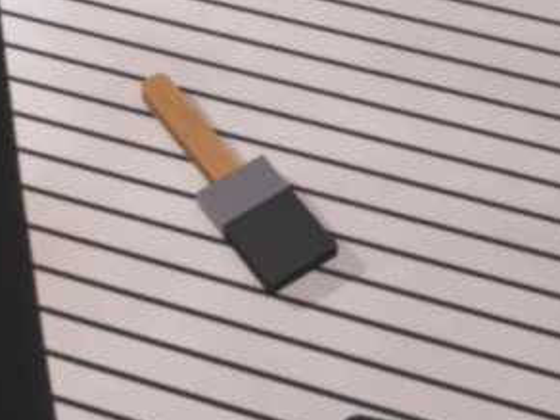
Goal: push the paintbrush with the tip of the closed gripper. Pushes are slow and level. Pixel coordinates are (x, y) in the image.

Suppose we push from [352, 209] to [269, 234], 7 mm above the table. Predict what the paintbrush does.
It slides, and turns clockwise by about 20° (seen from above).
